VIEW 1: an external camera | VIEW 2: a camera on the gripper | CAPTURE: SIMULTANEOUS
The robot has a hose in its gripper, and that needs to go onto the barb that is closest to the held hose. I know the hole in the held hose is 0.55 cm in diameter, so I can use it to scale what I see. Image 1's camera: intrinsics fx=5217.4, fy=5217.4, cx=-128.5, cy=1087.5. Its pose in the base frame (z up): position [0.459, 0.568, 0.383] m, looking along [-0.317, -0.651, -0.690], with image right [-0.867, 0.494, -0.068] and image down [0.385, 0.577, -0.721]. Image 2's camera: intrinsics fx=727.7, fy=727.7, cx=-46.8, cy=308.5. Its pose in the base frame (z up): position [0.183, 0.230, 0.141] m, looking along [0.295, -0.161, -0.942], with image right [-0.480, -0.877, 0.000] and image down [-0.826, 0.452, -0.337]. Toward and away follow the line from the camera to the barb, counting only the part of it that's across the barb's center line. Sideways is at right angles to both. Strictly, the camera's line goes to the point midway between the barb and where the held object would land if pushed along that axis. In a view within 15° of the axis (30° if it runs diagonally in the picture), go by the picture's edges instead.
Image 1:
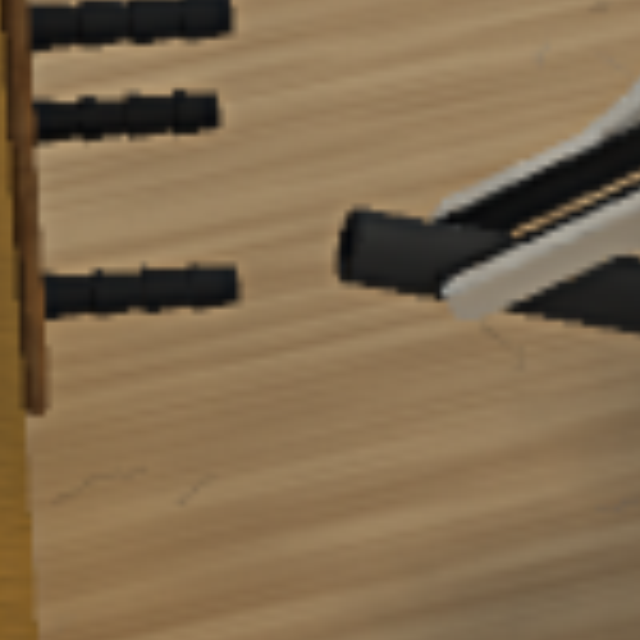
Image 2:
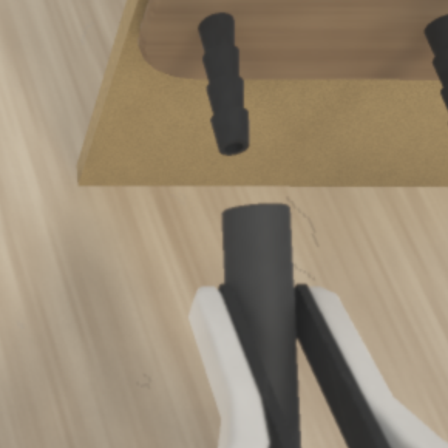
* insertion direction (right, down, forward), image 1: [-1.00, 0.06, 0.04]

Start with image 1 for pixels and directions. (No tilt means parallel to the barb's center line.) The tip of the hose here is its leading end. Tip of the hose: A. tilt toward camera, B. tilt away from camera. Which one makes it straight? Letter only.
B

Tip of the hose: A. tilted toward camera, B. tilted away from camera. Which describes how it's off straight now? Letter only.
A
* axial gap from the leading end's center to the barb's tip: 11.8 mm
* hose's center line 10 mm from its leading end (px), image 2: (258, 286)
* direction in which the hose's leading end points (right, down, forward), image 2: [-0.03, -1.00, 0.04]
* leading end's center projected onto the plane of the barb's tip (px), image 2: (243, 129)
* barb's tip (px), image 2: (233, 148)
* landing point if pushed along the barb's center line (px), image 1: (237, 251)
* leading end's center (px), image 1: (346, 244)

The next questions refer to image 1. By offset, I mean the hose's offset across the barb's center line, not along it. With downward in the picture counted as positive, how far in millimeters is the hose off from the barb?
-3.5 mm

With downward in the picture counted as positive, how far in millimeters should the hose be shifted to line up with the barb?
+3.5 mm

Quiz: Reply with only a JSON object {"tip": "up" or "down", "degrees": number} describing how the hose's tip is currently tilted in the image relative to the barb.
{"tip": "up", "degrees": 13.1}
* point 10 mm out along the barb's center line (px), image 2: (243, 212)
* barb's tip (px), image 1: (238, 284)
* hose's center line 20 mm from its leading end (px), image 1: (523, 275)
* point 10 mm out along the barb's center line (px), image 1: (330, 278)

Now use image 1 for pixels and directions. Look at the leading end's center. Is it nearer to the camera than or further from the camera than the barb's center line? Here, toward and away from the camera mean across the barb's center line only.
nearer

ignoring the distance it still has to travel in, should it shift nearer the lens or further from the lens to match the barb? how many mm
further from the lens, 3.0 mm
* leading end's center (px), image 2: (255, 208)

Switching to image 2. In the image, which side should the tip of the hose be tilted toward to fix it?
Left

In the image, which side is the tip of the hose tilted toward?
Right

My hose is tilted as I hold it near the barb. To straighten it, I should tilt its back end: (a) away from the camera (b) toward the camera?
b
